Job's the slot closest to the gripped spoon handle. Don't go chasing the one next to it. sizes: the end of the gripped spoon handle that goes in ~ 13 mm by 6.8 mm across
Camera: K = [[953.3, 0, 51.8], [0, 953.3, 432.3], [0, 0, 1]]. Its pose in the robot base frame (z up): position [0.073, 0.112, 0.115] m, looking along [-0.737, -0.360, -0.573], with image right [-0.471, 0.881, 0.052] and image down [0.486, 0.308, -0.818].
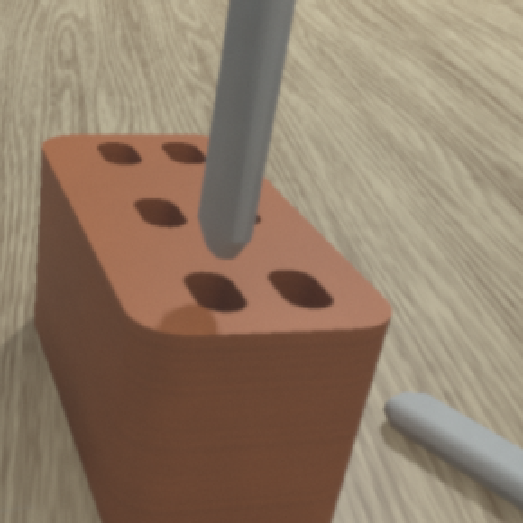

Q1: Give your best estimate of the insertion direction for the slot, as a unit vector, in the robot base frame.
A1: [0.00, 0.00, -1.00]
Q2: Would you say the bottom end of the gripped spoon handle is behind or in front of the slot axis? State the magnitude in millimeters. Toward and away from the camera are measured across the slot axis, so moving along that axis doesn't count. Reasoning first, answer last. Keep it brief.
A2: Bottom at [220, 249], slot at [214, 291]
Gap along the axis ≈ 7.6 mm
Pushed straight in, it lands at [213, 291]
Its miss has a component of 0.1 px toward the viewer
Scale that way ≈ 2.62 px/mm
Offset = 0.1 / 2.62 = 0.0 mm
=> 0.0 mm
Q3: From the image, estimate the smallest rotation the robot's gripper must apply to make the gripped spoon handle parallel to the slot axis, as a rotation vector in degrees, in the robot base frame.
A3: [0, 0, 0]
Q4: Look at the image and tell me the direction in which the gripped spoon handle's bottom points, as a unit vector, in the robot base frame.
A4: [0.00, 0.00, -1.00]
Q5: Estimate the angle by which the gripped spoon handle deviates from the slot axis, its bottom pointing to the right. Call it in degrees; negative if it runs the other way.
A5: 0
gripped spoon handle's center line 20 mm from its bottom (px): [241, 126]
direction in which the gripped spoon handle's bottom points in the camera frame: [-0.05, 0.82, 0.57]
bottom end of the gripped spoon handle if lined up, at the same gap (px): [221, 249]
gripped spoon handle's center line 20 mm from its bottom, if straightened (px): [241, 126]
